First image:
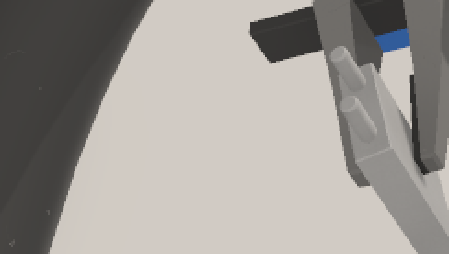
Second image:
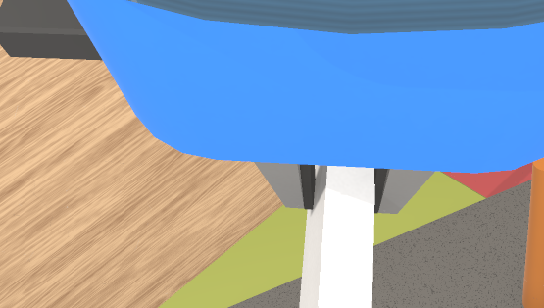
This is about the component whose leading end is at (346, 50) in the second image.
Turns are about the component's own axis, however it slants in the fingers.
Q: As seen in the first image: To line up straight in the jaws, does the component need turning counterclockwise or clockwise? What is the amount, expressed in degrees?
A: Clockwise, 10°
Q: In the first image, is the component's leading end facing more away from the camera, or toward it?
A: Toward
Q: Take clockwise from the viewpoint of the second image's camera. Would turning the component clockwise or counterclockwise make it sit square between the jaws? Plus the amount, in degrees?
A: Counterclockwise, 10°
